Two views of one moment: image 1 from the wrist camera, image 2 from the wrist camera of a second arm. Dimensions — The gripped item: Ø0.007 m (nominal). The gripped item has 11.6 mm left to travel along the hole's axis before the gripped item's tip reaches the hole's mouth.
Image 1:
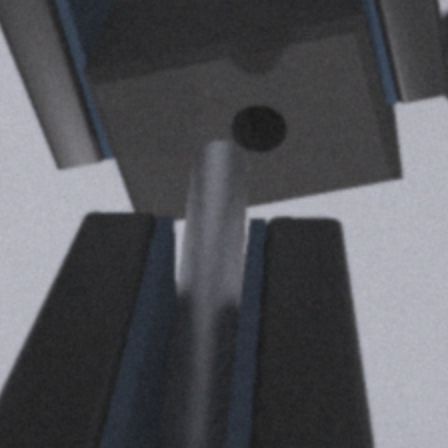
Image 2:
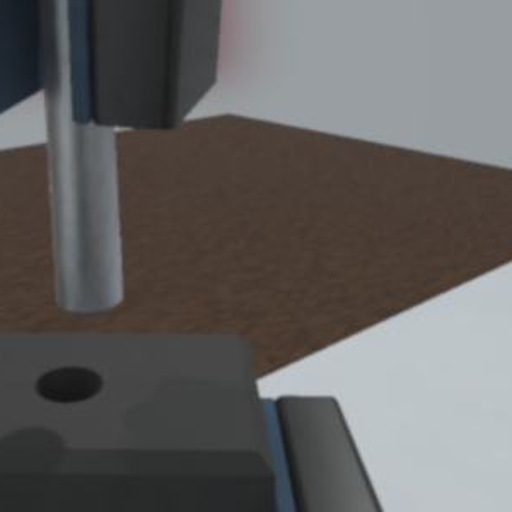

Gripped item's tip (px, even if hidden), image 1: [221, 160]
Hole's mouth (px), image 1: [258, 129]
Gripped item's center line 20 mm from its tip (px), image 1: [210, 282]
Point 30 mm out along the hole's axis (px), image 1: [241, 297]
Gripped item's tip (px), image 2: [90, 305]
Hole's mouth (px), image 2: [69, 384]
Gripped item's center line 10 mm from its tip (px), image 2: [85, 213]
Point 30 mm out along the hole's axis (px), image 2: [64, 125]
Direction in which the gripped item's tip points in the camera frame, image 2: [0.04, 0.99, 0.14]
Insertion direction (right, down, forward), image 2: [0.00, 0.99, 0.15]
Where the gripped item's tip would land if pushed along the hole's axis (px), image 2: [91, 407]
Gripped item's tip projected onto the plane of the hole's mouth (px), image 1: [229, 105]
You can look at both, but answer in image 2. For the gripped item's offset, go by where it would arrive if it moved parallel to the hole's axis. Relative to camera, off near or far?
Near
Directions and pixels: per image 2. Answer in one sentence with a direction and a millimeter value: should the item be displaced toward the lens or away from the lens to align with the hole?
It should be displaced 5 mm away from the lens.
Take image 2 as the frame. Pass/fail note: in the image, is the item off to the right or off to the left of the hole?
Off to the right
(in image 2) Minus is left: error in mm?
2 mm
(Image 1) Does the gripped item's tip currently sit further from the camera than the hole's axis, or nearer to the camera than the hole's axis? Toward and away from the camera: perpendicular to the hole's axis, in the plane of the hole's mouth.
Nearer
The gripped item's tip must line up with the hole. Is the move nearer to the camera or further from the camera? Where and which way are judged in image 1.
Further
